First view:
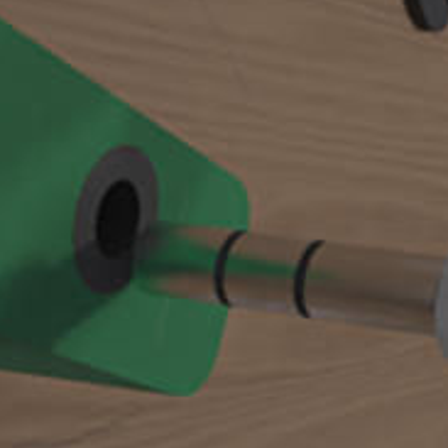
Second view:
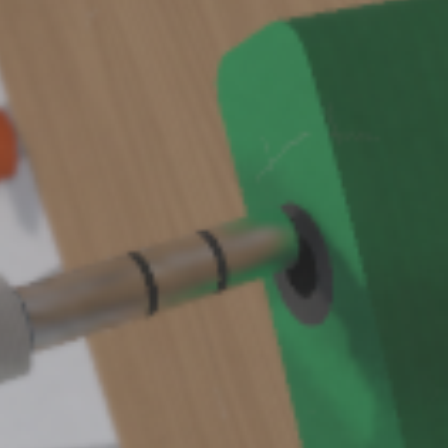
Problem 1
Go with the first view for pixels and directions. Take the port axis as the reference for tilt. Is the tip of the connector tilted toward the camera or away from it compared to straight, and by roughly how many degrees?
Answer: Away from the camera, 4°
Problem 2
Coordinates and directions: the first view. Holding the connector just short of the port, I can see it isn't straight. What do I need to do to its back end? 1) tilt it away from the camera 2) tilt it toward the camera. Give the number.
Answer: 1
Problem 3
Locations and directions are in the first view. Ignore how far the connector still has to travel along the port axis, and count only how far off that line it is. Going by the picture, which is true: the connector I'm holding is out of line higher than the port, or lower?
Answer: lower
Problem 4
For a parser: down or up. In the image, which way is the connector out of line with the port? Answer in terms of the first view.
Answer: down
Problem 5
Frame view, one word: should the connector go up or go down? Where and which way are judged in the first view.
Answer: up
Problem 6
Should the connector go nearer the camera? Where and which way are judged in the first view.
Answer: Yes
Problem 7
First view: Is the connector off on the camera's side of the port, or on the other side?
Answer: the other side
